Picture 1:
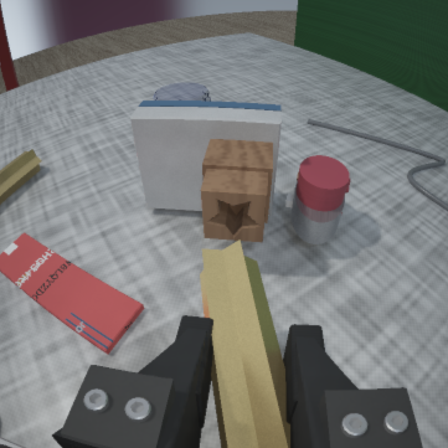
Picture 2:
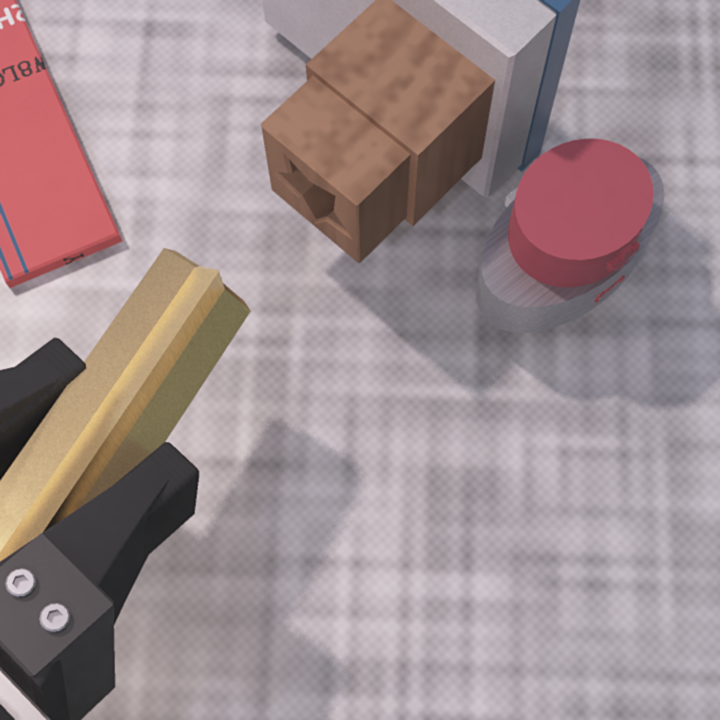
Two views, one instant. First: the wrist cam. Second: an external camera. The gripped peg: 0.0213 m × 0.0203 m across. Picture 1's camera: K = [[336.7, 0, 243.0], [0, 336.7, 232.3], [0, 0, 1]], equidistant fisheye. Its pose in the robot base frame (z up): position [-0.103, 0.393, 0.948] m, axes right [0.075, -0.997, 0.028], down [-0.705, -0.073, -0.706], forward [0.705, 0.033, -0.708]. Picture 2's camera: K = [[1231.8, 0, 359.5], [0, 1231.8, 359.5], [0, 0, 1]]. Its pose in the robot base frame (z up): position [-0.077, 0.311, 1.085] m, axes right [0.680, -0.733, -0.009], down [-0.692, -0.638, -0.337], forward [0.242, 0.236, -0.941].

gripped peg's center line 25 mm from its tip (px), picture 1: (236, 317)
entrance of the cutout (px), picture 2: (311, 197)
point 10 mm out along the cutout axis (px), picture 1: (231, 234)
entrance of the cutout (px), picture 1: (233, 218)
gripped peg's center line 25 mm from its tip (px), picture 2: (138, 379)
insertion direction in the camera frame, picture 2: [0.68, -0.69, 0.24]
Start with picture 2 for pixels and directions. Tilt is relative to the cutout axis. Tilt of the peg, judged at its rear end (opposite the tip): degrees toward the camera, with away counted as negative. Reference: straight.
7.8°
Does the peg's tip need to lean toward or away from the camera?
It needs to lean toward the camera.
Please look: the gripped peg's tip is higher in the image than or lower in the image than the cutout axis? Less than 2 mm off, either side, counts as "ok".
higher
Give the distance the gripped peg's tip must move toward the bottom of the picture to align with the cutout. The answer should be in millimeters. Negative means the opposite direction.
3
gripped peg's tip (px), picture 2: (206, 278)
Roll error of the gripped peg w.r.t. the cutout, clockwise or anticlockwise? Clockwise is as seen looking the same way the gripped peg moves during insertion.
anticlockwise
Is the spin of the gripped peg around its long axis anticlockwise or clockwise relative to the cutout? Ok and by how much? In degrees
anticlockwise, 11.2°
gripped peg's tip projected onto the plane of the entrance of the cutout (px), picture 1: (234, 204)
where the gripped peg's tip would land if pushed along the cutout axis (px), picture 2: (310, 180)
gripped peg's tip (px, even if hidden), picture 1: (225, 259)
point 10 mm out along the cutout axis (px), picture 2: (278, 228)
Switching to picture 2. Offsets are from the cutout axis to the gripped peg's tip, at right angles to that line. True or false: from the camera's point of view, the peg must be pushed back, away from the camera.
True
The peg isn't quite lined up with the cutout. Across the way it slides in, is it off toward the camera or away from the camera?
toward
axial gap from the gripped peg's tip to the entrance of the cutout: 30 mm
